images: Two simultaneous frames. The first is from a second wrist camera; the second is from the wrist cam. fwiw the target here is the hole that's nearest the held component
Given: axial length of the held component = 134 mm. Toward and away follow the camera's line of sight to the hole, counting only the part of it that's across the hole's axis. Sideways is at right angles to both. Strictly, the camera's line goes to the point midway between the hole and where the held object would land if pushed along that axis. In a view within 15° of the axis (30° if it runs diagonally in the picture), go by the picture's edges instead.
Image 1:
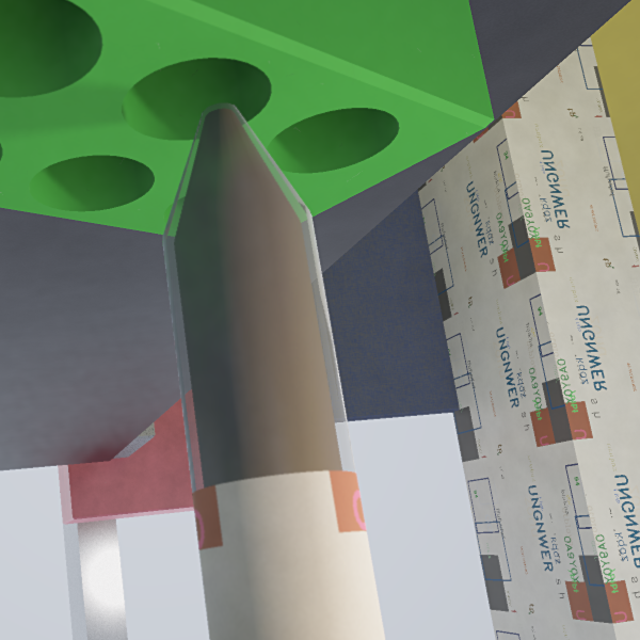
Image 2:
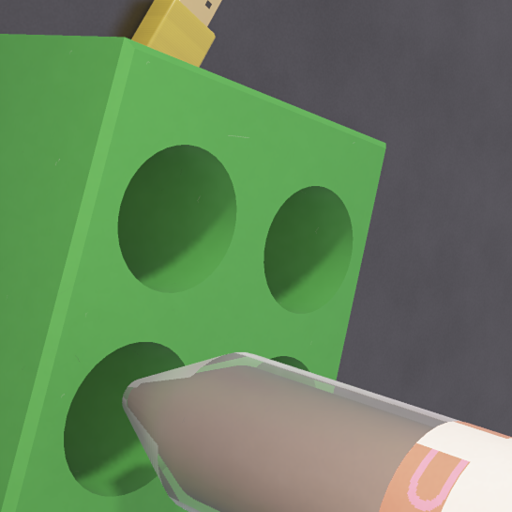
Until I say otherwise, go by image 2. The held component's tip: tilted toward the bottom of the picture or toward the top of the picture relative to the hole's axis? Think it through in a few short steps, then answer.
Tip at [138, 397]
50 mm back along its center line: [348, 481]
If it were straight, that would be at [360, 469]
The difference has a component of 14.9 px toward the bottom of the picture
At about 7.31 px/mm, that's 14.9 / 7.31 = 2.0 mm
Its tail end leans asin(2.0 / 50) = 2° that way, so its tip points toward the top of the picture
So: Up
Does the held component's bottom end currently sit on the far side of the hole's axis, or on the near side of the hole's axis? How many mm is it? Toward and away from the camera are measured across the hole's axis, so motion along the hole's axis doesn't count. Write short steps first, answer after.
Image 2: tip at [138, 397], hole at [132, 418]
Image 1: tip at [219, 113], hole at [196, 102]
Let g be the gap along the axis, d the offset away from image 2's camera, and s the offset downward in image 2
s ≈ -3.6 mm
In image 2 it looks -0.4 mm out along the axis: 0.66 g + 0.75 d + 0.01 s = -0.4
In image 1 it looks 3.8 mm across the axis (right is positive): -0.82 d - 0.57 s = 3.8
Solving: g = 1.9 mm, d = -2.1 mm
So: 2.1 mm to the near side
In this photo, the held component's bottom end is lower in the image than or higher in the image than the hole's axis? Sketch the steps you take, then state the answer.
Tip at [138, 397], hole at [132, 418]
Gap along the axis ≈ 1.7 mm
Pushed straight in, it lands at [131, 395]
Its miss has a component of 22.1 px toward the top of the picture
Scale that way ≈ 6.11 px/mm
Offset = 22.1 / 6.11 = 3.6 mm
So: Higher
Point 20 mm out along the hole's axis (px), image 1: [210, 208]
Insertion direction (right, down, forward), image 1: [-0.11, -0.97, 0.20]
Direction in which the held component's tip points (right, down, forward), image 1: [-0.10, -0.96, 0.25]
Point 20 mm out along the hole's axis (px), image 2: [210, 445]
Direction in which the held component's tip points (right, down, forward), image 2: [-0.80, -0.10, 0.59]
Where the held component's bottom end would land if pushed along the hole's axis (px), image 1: [218, 104]
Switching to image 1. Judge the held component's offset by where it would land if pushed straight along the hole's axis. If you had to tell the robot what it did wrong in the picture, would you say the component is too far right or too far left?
I'd say it's too far right.
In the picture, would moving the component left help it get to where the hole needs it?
Yes
